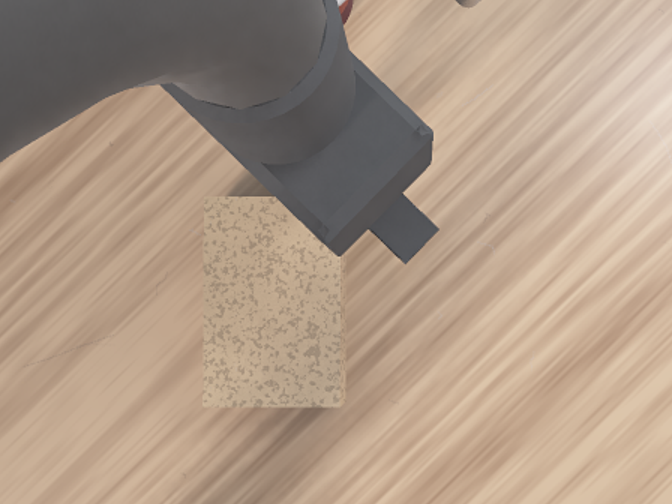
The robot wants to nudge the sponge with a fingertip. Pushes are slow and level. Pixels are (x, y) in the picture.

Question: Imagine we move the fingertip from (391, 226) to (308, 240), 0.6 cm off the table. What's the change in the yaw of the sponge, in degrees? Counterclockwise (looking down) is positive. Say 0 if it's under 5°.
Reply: 22
